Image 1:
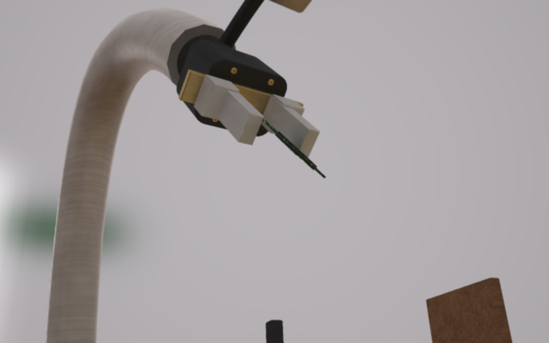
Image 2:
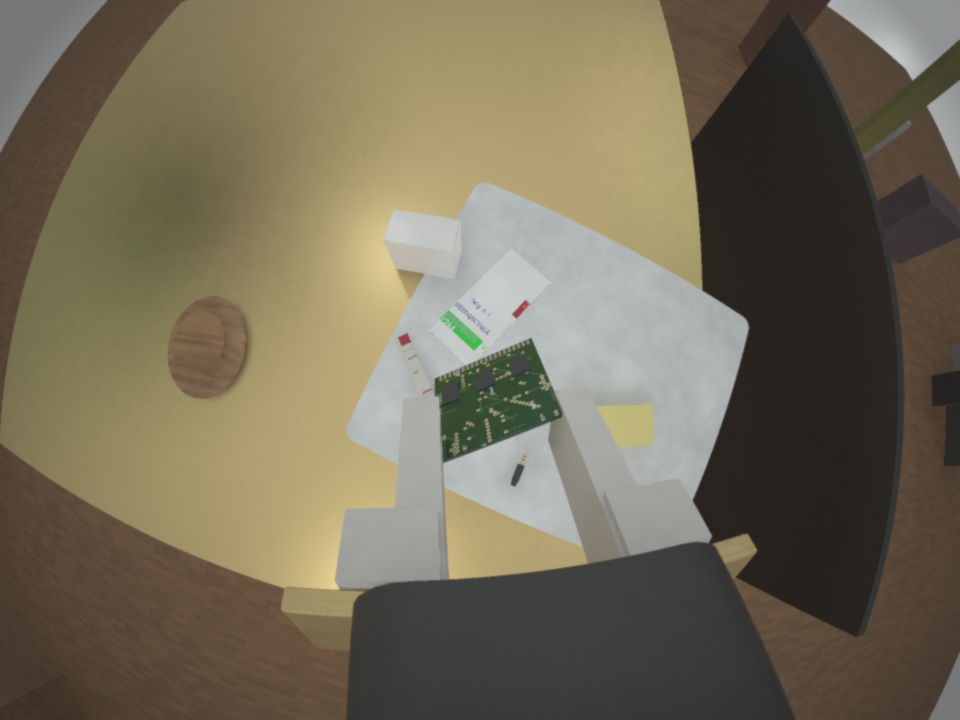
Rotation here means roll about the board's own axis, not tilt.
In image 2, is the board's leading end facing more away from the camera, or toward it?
away
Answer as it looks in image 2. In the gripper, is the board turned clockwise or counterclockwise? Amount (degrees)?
24° counterclockwise
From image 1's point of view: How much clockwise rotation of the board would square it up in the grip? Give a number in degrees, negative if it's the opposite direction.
-24
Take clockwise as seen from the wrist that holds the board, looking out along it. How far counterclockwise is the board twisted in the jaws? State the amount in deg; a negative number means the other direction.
+24
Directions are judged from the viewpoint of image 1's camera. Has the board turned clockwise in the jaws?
yes
